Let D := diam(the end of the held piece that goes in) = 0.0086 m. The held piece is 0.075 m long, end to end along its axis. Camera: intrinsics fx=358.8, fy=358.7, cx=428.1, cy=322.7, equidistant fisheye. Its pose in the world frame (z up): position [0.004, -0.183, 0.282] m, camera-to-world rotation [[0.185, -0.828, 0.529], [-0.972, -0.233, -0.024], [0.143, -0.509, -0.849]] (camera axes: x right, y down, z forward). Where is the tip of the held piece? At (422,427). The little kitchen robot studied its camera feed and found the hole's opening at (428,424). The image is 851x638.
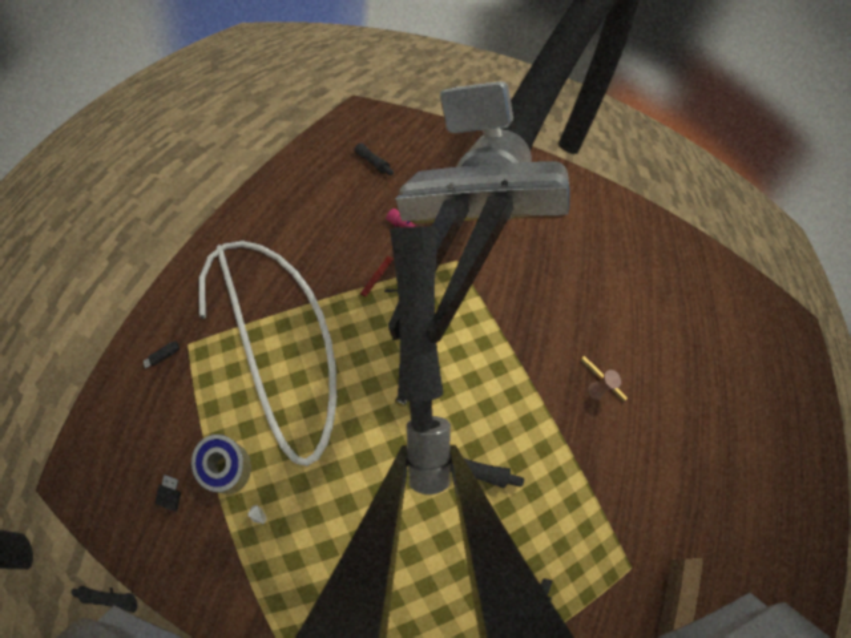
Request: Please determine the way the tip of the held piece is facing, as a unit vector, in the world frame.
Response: [-0.73, -0.27, -0.63]
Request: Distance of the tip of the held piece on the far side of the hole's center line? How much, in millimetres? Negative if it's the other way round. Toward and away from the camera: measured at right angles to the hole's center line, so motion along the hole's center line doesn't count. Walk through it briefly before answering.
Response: Tip at (422,427), hole at (428,424)
Gap along the axis ≈ 0.6 mm
Pushed straight in, it lands at (422,429)
Its miss has a component of 4.9 px nearer to the camera
Scale that way ≈ 1.07 px/mm
Offset = 4.9 / 1.07 = 4.6 mm
So: -4.6
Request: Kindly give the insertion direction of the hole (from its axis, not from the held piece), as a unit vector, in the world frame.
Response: [-0.73, -0.25, -0.63]
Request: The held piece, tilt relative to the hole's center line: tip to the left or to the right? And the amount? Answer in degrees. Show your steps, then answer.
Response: Tip at (422,427)
50 mm back along its center line: (416,298)
If it were straight, that would be at (419,298)
The difference has a component of 2.5 px to the left
At about 2.81 px/mm, that's 2.5 / 2.81 = 0.9 mm
Its rear end leans asin(0.9 / 50) = 1° that way, so its tip points to the right
So: 1° right
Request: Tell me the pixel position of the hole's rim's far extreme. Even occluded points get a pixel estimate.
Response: (428,419)
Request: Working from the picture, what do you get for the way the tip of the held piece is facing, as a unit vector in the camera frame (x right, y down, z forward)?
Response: [0.04, 0.99, 0.15]
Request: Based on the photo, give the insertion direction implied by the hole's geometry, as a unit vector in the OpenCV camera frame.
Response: [0.02, 0.99, 0.16]
